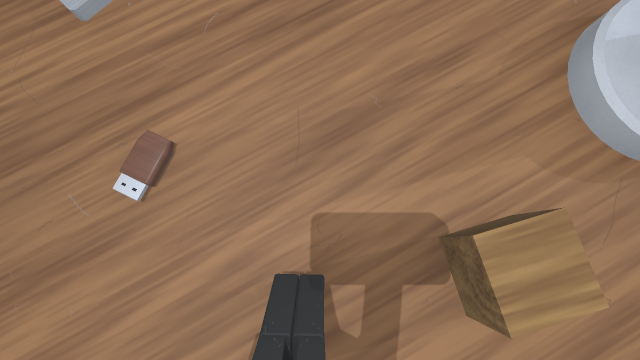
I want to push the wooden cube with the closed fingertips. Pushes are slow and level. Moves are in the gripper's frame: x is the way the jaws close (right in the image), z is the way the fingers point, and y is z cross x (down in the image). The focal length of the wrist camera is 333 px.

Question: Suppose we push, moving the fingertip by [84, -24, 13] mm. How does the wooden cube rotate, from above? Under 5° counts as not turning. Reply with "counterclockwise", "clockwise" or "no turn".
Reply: clockwise
